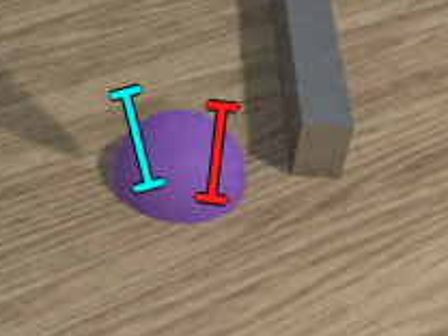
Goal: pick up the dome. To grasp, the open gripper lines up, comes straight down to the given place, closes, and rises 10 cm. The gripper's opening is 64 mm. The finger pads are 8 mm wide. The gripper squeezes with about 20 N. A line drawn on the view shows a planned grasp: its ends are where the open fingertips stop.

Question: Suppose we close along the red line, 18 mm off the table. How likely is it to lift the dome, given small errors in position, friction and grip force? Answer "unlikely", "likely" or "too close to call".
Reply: unlikely
